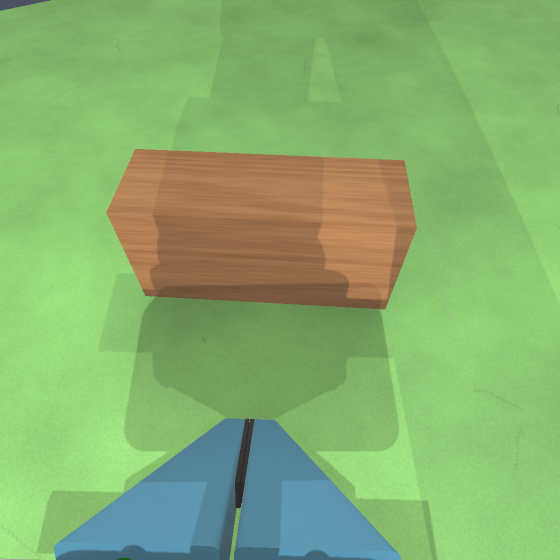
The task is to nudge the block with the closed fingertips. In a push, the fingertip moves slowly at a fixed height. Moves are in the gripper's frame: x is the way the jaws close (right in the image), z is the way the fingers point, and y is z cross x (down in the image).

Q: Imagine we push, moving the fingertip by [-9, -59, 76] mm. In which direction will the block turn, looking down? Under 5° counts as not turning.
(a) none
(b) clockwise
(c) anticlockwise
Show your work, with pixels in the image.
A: The push goes from [250, 430] to [244, 211].
In the image, it goes mostly up.
The center of mass is at [265, 232]. Projected to the push's height, it's at [266, 259].
The push's line passes left of the center of mass.
Pushing up, left of the center of mass, turns it clockwise.
Answer: b

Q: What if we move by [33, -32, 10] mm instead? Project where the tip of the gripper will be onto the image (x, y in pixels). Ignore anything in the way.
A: [360, 325]

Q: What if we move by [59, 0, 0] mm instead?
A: [441, 434]

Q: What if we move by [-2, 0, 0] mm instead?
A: [242, 430]

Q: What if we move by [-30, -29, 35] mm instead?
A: [179, 301]
